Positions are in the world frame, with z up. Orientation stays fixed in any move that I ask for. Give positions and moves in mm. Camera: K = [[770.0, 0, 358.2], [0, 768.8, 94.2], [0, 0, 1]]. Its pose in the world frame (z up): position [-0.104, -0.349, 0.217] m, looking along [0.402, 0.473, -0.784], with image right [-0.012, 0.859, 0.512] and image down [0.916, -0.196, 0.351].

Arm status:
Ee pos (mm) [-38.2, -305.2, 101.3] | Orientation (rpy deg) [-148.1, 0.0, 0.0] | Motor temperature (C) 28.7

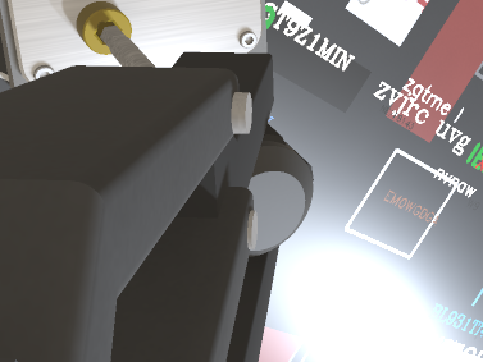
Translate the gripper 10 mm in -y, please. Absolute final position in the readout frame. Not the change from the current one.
[-38.2, -315.2, 101.3]

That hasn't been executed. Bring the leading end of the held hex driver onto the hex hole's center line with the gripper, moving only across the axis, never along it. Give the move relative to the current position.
[0.0, -0.1, 0.0]

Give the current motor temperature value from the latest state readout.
28.7 C
